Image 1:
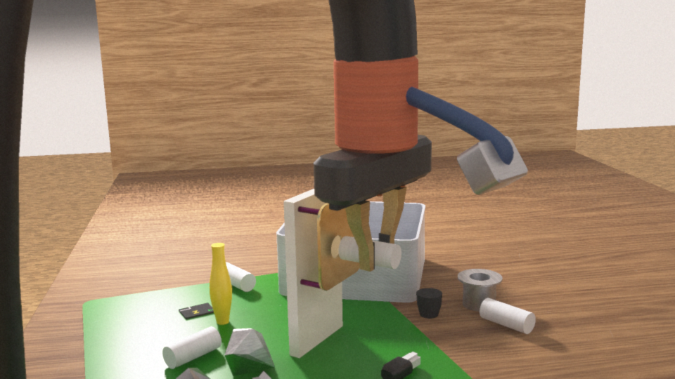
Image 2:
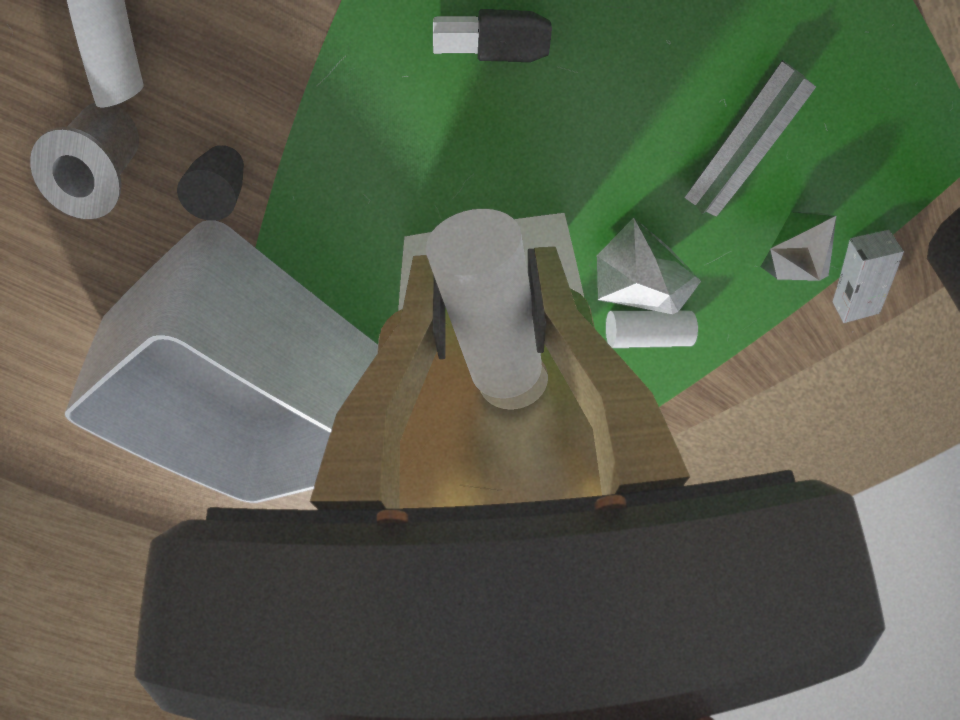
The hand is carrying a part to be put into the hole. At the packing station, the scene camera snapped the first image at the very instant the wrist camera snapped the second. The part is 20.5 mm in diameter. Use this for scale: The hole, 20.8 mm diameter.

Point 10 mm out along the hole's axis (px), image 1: (347, 248)
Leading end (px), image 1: (344, 247)
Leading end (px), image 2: (506, 367)
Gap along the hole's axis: 6 mm
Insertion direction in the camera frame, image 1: [-0.85, -0.12, 0.51]
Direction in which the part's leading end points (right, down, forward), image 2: [0.17, 0.55, 0.81]
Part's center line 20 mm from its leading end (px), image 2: (494, 324)

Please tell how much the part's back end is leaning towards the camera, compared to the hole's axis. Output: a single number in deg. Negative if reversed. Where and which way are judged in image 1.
-1
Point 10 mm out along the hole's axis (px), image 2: (508, 359)
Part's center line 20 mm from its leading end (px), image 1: (364, 251)
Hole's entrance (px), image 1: (337, 246)
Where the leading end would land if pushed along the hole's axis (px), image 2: (508, 378)

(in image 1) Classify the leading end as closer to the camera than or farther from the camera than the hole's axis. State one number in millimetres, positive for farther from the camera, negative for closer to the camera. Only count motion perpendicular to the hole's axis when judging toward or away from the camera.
1

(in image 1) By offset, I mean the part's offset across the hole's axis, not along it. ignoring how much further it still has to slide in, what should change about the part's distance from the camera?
make it closer
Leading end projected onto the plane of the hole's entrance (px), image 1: (338, 246)
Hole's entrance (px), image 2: (512, 378)
